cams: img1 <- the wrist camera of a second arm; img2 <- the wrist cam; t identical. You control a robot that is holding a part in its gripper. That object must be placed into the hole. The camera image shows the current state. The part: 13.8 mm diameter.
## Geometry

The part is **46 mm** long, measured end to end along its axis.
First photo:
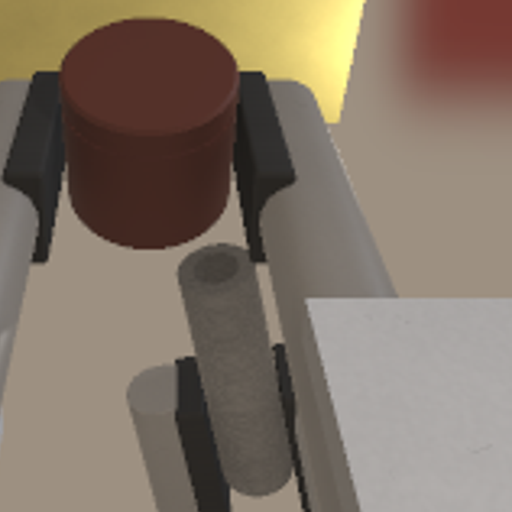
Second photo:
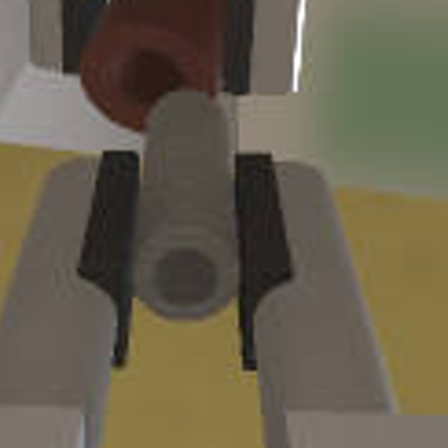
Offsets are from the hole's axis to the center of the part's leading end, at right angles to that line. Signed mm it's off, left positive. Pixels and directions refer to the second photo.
-10 mm

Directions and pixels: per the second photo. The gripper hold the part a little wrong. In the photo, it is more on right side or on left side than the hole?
Right side

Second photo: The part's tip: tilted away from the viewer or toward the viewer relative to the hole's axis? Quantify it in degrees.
away, 19.9 degrees

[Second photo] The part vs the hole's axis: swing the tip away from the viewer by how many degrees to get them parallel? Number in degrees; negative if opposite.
-19.9

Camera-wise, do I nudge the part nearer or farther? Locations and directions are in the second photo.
farther

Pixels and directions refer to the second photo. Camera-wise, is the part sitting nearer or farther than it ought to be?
nearer
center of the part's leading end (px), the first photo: (215, 267)
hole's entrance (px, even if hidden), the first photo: (149, 183)
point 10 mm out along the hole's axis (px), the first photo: (149, 222)
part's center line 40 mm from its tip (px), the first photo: (253, 443)
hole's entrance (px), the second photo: (146, 82)
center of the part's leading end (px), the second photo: (187, 127)
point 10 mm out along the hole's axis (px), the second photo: (132, 115)
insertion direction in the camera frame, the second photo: [0.23, -0.59, 0.77]
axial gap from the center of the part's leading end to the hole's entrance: 16 mm
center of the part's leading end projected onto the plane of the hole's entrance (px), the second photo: (206, 69)
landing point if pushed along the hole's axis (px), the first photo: (220, 204)

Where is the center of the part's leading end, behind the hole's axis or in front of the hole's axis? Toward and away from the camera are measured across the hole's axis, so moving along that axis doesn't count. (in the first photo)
in front

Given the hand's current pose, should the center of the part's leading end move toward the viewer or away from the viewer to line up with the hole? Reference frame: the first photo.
away
